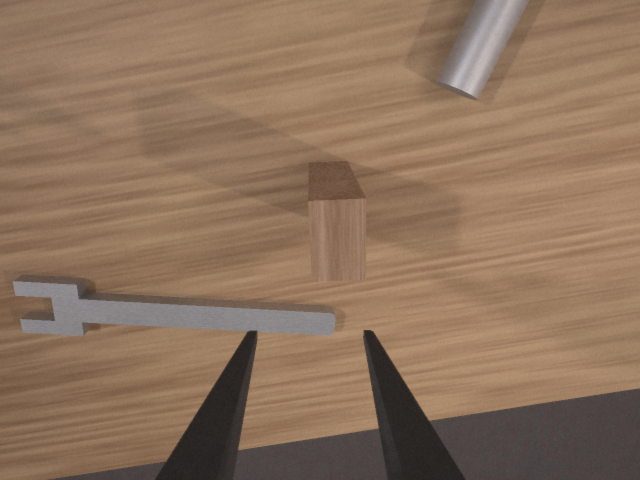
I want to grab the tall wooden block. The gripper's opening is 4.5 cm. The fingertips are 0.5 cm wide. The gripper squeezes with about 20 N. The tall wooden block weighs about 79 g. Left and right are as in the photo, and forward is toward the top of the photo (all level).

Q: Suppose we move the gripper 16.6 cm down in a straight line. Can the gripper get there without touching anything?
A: No
